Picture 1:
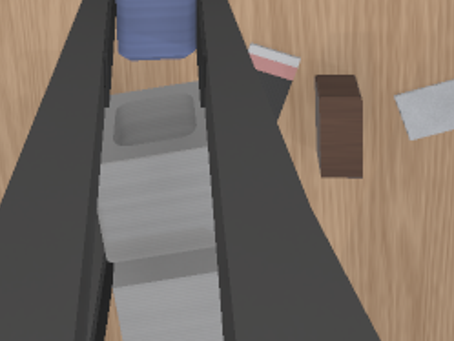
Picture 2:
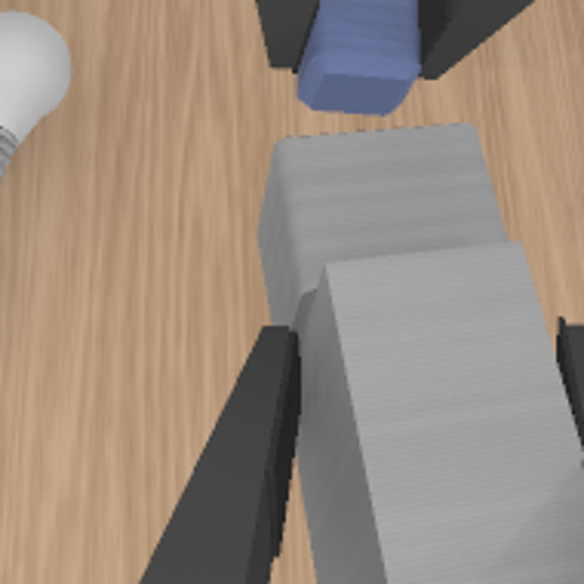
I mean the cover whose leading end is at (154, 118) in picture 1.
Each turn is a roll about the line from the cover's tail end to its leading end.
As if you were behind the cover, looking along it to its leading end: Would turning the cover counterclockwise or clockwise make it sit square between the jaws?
Counterclockwise
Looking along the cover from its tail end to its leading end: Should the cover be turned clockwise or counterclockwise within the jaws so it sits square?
Counterclockwise
